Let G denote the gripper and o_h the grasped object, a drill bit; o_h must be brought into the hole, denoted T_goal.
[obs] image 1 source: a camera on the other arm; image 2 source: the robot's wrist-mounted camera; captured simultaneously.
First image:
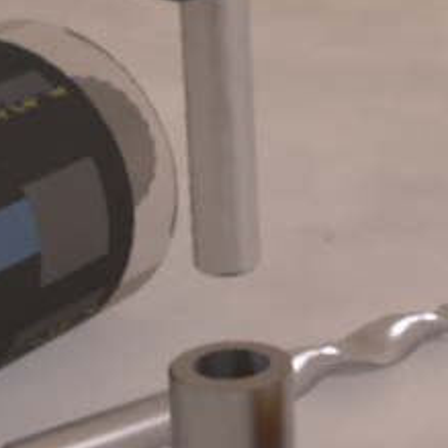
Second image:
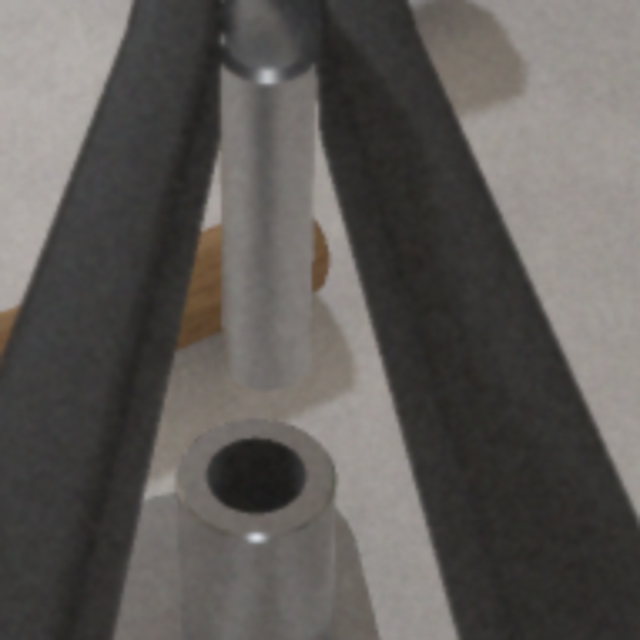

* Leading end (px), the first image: (227, 268)
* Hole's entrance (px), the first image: (231, 364)
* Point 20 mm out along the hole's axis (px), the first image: (227, 232)
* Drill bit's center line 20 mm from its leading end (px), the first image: (220, 131)
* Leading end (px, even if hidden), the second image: (266, 364)
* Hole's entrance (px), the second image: (256, 475)
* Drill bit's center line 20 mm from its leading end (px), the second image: (266, 220)
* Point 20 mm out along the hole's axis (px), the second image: (256, 338)
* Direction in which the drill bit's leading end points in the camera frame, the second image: [0.01, 0.82, 0.57]
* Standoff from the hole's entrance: 0.0152 m
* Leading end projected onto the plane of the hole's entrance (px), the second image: (266, 466)
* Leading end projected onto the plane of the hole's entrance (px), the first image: (230, 368)

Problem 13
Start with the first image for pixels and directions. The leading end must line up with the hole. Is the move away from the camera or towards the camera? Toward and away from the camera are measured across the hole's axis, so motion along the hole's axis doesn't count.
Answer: Away

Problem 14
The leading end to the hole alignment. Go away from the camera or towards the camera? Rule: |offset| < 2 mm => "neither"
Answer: neither

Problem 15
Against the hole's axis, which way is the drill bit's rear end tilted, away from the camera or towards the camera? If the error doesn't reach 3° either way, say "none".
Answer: none

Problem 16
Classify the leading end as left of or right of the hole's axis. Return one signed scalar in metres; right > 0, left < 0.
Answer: -0.0001

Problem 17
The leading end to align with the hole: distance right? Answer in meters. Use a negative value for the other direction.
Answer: 0.0001

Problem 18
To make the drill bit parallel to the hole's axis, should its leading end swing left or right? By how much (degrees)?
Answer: 1° left

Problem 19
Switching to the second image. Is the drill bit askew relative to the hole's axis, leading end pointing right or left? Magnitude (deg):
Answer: 0°

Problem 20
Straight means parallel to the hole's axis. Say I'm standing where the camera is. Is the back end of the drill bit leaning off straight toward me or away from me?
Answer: Toward

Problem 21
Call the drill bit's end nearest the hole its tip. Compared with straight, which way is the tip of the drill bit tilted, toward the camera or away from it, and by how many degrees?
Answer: Away from the camera, 2°

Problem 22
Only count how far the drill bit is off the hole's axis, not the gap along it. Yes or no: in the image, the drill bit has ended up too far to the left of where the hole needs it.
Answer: No
